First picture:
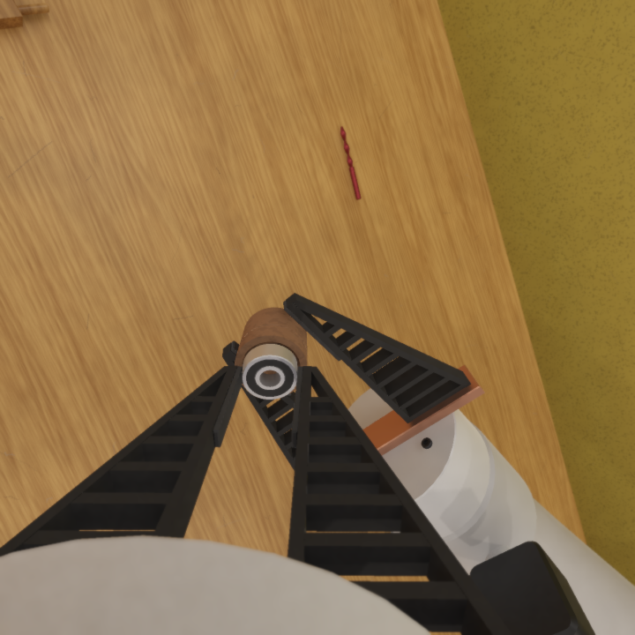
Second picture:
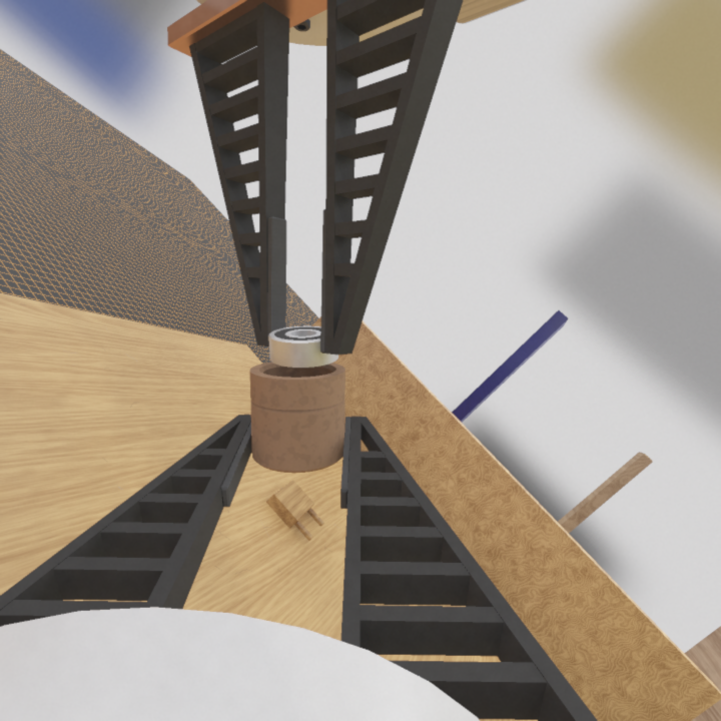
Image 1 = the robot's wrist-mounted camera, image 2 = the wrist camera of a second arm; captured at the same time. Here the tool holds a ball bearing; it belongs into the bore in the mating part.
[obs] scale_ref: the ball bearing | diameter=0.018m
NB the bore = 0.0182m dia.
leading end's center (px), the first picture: x=270, y=366
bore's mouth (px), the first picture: x=271, y=367
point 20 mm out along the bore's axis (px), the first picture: x=266, y=403
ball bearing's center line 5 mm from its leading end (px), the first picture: x=270, y=375
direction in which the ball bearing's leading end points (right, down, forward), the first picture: [-0.08, -0.50, 0.86]
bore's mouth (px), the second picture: x=298, y=368
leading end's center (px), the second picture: x=304, y=357
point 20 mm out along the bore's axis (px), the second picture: x=297, y=292
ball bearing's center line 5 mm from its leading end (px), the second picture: x=303, y=339
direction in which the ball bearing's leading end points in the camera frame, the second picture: [0.00, 0.96, 0.29]
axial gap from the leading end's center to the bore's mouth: 2.8 mm
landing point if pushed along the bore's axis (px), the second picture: x=304, y=367
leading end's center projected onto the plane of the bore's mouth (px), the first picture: x=271, y=361

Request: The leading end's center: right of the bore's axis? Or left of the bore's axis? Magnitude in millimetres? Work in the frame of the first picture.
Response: left, 0.3 mm

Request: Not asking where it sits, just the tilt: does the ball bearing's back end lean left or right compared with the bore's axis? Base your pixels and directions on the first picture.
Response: right

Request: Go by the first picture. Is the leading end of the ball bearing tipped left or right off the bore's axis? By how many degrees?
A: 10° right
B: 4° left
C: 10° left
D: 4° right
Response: B

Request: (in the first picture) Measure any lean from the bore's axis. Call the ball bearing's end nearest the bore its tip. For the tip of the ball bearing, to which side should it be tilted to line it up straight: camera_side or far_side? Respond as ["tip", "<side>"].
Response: ["tip", "far_side"]

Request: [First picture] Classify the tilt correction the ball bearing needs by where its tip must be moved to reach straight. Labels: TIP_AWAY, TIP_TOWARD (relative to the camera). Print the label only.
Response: TIP_AWAY

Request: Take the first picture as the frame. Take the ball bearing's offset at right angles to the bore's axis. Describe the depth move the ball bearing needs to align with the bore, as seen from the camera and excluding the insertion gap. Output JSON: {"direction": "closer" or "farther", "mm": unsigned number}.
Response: {"direction": "farther", "mm": 2.2}

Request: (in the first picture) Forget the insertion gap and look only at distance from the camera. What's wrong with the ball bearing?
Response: Too close to the camera.
